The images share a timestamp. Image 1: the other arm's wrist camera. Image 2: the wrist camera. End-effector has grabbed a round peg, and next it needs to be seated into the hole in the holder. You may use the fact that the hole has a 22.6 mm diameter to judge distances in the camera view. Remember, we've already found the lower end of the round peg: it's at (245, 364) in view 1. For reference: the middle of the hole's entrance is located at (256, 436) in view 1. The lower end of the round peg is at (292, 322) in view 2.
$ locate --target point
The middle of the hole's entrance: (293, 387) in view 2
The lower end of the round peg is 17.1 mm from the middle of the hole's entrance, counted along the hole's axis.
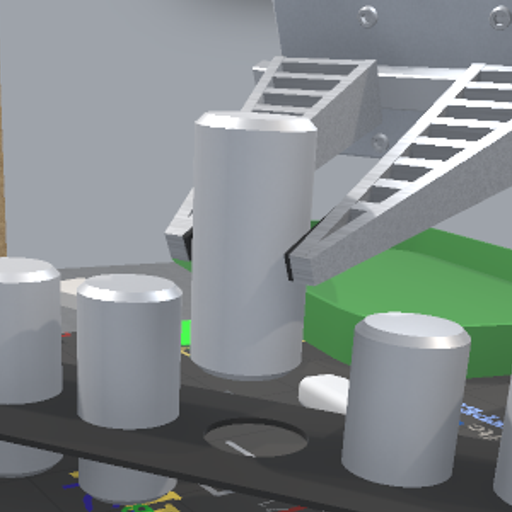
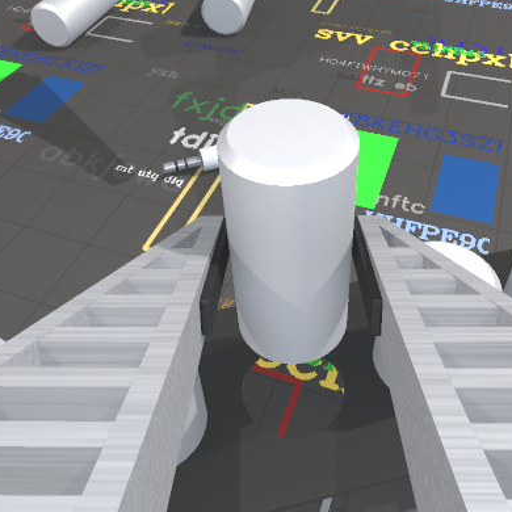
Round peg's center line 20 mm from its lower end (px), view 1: (249, 267)
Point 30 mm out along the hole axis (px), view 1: (264, 298)
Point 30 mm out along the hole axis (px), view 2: (293, 306)
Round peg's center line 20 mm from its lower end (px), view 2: (290, 255)
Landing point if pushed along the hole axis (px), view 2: (292, 365)
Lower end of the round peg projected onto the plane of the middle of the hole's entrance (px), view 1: (240, 443)

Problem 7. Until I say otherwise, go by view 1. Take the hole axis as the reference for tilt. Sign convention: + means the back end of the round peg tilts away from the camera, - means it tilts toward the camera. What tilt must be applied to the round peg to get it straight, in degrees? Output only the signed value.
+2

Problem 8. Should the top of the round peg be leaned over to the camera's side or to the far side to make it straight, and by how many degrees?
To the far side, 2 degrees.

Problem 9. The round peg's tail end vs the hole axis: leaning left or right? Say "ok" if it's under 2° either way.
ok

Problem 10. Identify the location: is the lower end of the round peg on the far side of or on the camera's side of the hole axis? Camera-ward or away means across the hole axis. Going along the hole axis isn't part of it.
Camera's side

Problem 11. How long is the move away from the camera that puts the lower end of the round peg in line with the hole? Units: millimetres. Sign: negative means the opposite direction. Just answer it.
+5
